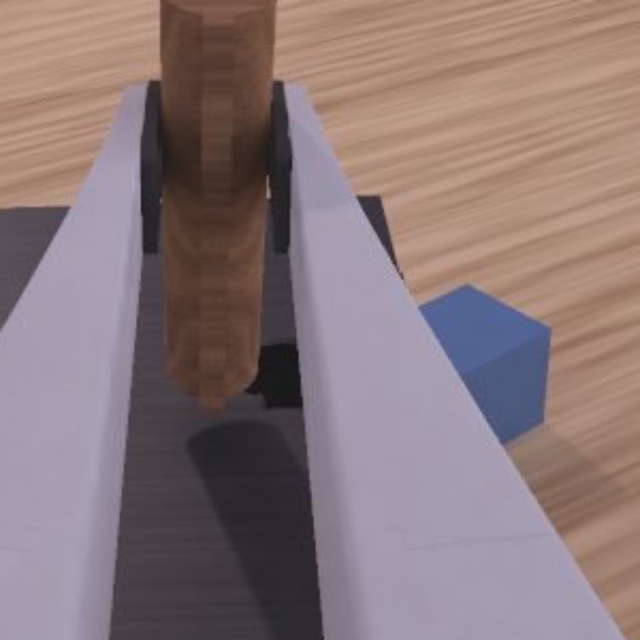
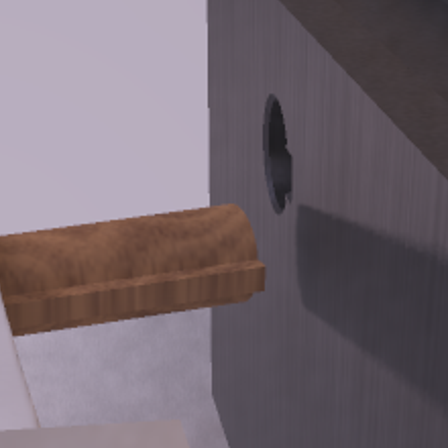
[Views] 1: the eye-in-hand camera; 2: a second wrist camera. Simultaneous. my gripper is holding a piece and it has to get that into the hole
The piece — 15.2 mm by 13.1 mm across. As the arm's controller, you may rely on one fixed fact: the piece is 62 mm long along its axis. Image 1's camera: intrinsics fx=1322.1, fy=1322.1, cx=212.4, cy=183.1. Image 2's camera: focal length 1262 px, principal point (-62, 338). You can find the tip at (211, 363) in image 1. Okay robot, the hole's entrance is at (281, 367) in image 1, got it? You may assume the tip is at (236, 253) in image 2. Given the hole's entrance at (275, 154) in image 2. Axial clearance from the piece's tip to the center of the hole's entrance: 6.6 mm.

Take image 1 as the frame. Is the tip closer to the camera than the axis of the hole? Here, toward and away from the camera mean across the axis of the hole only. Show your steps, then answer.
Image 1: tip at (211, 363), hole at (281, 367)
Image 2: tip at (236, 253), hole at (275, 154)
Let g be the gap along the axis, d the offset away from image 1's camera, and s the offset to the right in image 1
s ≈ -10.1 mm
In image 1 it looks 0.7 mm out along the axis: 0.83 g + 0.56 d + 0.02 s = 0.7
In image 2 it looks 5.7 mm out along the axis: 0.98 g + 0.18 d - 0.07 s = 5.7
Solving: g = 6.6 mm, d = -8.2 mm
Final answer: Yes
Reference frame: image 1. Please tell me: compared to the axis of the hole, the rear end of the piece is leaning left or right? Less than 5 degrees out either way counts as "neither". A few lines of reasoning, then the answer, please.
Tip at (211, 363)
50 mm back along its center line: (216, 71)
If it were straight, that would be at (195, 26)
The difference has a component of 21.8 px right
At about 8.31 px/mm, that's 21.8 / 8.31 = 2.6 mm
Its rear end leans asin(2.6 / 50) = 3° that way, so its tip points left
Final answer: neither
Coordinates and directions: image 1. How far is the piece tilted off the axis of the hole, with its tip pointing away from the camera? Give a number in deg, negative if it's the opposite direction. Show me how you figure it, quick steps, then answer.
If it were straight, the piece would be seen about 56° from end-on
It's seen about 42° from end-on
Its rear end leans 56 - 42 = 14° closer to the camera, so its tip points farther from the camera
Final answer: +14
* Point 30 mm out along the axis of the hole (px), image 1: (278, 186)
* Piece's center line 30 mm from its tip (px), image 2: (17, 284)
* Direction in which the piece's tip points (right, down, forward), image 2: [0.98, -0.15, 0.16]
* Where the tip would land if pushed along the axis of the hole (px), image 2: (287, 248)
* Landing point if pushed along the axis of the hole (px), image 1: (213, 402)
